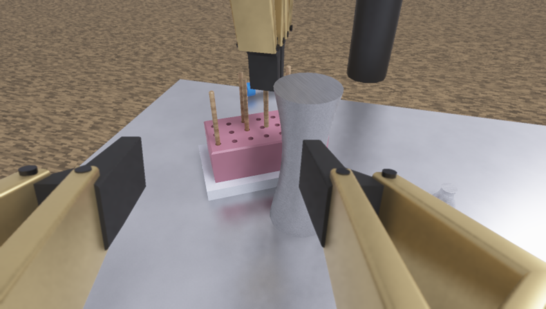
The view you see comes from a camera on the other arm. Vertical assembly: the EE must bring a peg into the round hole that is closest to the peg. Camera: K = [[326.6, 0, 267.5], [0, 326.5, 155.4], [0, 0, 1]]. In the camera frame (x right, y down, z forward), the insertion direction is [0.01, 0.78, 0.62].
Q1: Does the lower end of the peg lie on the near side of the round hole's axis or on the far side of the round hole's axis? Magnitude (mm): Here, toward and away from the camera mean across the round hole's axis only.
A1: 2 mm to the near side
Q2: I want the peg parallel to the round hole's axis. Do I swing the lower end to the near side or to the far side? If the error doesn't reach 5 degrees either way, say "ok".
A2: ok
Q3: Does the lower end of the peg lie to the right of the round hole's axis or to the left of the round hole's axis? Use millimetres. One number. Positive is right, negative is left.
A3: 0
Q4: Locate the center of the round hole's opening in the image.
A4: (266, 135)
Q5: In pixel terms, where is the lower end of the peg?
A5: (266, 126)
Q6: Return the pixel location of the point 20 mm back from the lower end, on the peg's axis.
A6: (266, 107)
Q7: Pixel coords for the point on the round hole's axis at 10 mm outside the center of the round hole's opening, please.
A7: (266, 126)
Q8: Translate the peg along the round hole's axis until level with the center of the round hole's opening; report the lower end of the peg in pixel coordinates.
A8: (266, 137)
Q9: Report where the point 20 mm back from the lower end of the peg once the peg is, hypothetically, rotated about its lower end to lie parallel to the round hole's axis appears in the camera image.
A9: (266, 107)
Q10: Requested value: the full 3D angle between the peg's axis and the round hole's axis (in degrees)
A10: 0
